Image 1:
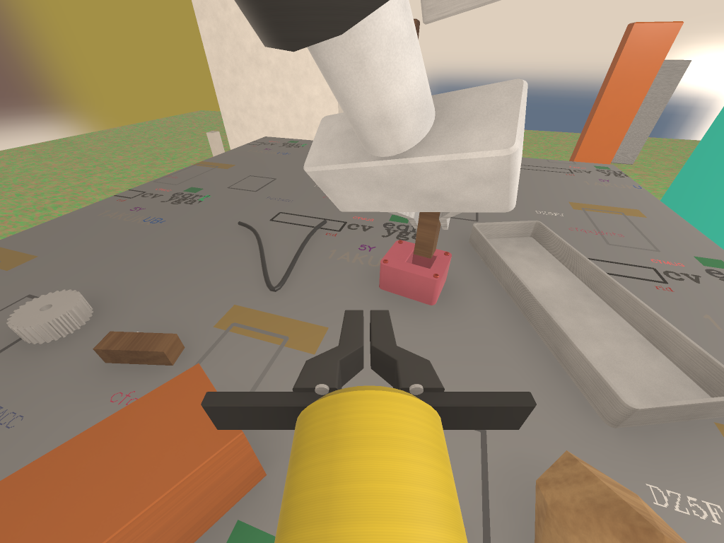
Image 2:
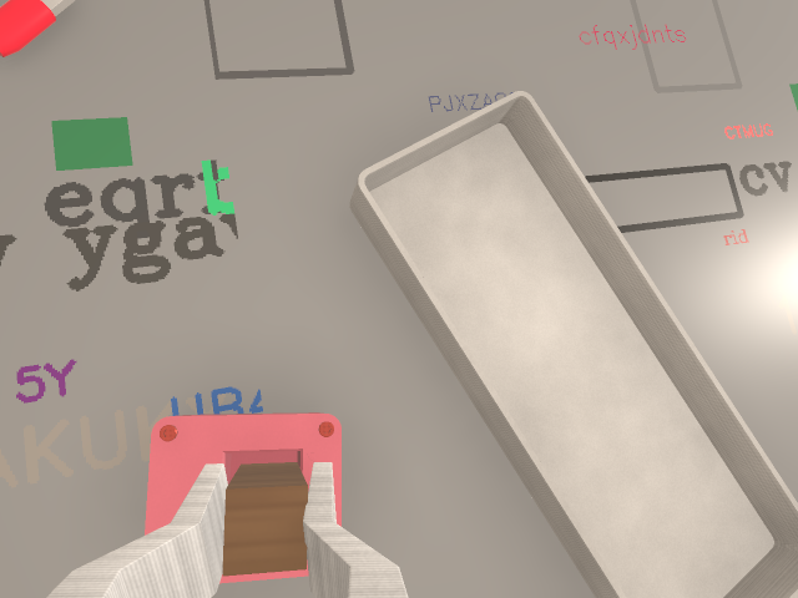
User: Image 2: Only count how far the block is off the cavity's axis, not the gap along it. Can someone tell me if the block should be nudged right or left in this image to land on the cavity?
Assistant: It should be nudged left.

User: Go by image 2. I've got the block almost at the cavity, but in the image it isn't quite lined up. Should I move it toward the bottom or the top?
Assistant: bottom

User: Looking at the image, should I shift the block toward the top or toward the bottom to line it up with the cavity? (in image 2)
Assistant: Shift it toward the bottom of the image.
